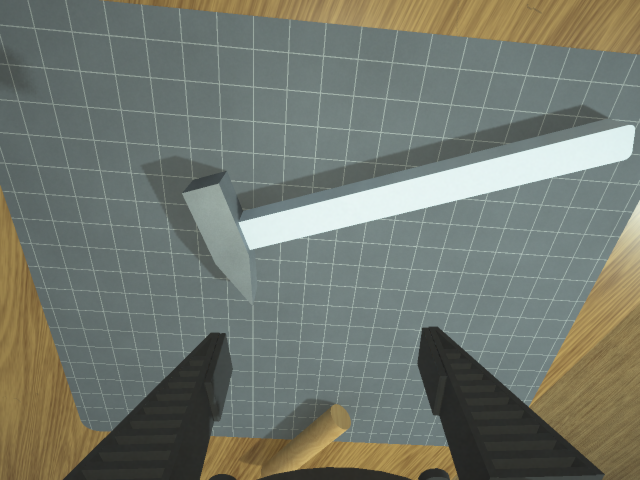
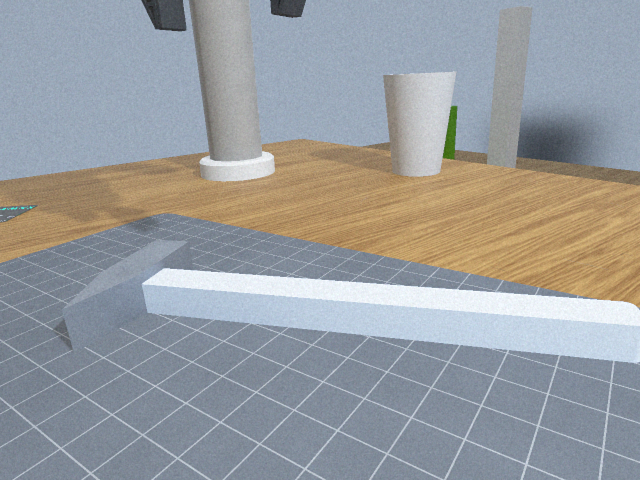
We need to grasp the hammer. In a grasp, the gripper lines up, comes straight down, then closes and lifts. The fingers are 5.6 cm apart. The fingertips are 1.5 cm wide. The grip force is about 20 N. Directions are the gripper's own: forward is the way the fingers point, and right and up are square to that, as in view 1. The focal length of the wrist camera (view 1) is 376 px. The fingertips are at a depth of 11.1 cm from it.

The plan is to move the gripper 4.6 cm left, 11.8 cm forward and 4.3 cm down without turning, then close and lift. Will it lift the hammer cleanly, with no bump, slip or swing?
Yes

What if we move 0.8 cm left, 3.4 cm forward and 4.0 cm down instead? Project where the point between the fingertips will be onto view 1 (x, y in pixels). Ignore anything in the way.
(305, 359)

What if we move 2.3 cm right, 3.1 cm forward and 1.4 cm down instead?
(381, 314)

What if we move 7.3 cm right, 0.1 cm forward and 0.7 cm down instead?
(561, 356)

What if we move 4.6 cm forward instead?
(322, 264)

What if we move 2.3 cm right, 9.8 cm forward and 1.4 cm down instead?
(363, 233)

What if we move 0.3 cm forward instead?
(324, 341)

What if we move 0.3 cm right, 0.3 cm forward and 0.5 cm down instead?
(334, 353)

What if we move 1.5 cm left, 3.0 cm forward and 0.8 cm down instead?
(283, 306)
